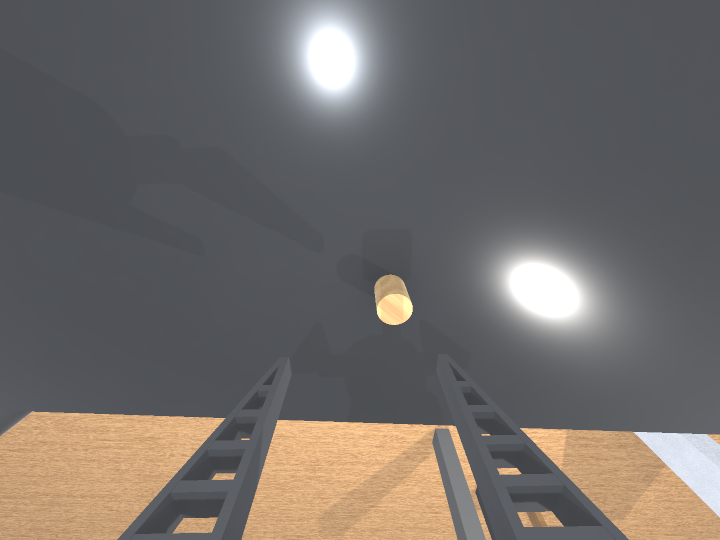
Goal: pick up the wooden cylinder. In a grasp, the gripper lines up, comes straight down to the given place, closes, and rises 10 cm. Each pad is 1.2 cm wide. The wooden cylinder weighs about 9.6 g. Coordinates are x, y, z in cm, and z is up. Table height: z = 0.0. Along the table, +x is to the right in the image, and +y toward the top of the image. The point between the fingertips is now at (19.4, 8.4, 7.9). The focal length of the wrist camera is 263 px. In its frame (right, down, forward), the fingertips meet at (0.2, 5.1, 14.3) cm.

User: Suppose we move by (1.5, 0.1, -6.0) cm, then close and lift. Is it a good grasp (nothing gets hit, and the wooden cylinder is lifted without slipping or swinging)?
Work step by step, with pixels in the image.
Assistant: Open fingertips: (328, 307) and (435, 305)
Their height above the table: 2.0 cm
Way in: clear.
The fingers overlap it by 1.3 cm from their tips.
Width at the pads: 2.4 cm
Once gripped, the pads press on it head-on.
Weight: about 9.6 g
Center of mass: (392, 298), 0.5 cm horizontally from the middle of where it's gripped
The pads can hold that.
Answer: Yes.
